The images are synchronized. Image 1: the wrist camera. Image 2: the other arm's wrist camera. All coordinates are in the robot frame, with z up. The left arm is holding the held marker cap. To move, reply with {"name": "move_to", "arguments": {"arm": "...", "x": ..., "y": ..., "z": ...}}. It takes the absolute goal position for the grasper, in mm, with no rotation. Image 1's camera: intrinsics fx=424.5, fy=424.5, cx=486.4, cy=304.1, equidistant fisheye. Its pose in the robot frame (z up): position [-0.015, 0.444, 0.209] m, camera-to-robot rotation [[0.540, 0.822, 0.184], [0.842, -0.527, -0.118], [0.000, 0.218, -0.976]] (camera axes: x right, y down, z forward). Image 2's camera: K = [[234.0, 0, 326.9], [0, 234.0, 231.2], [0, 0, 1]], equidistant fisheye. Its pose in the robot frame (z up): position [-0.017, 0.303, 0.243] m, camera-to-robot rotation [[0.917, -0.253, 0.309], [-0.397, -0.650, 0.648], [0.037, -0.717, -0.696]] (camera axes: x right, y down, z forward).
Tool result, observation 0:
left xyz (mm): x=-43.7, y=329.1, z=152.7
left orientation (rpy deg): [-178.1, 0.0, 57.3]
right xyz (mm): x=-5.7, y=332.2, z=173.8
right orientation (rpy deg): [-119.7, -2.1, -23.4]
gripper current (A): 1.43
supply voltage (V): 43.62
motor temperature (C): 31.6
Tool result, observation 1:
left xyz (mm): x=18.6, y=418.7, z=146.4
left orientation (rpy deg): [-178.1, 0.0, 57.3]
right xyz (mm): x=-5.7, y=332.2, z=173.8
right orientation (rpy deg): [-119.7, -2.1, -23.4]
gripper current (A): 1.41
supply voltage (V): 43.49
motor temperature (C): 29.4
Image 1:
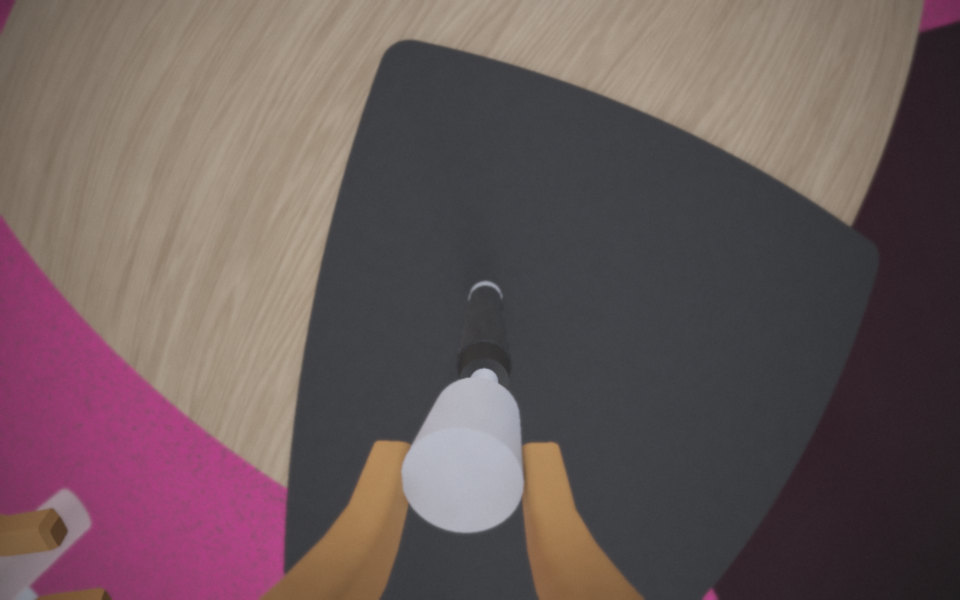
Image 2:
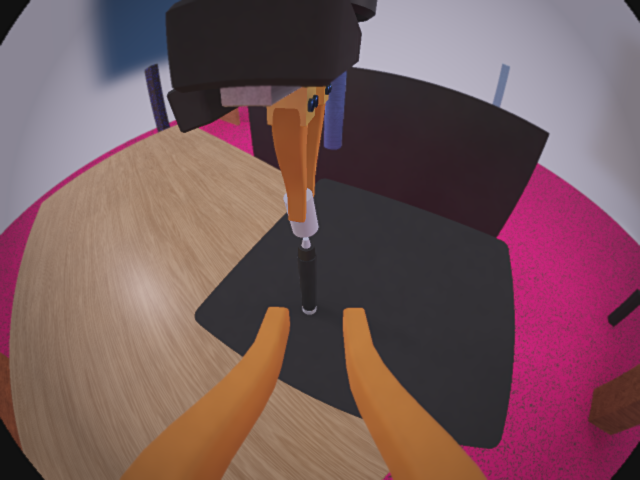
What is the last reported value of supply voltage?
43.49 V
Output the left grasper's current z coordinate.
146.4 mm
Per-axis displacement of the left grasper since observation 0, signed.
x=62.3, y=89.6, z=-6.3
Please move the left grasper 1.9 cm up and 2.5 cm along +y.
{"name": "move_to", "arguments": {"arm": "left", "x": 18.6, "y": 443.7, "z": 165.4}}
